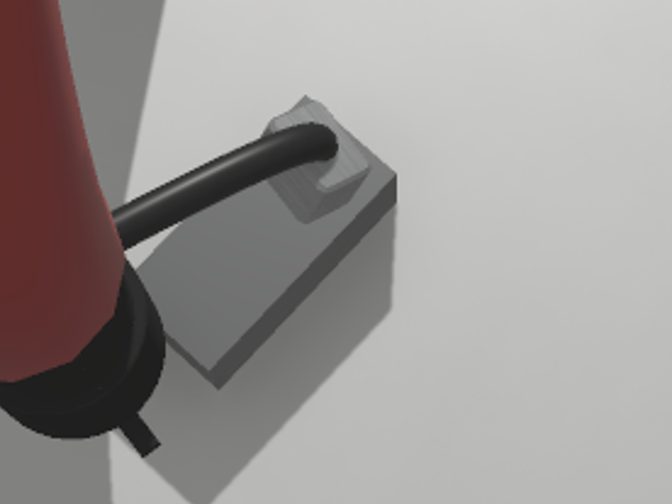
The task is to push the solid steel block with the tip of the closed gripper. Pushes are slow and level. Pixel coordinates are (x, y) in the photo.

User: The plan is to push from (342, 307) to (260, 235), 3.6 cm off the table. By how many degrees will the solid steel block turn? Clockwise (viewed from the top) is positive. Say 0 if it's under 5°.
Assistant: 0
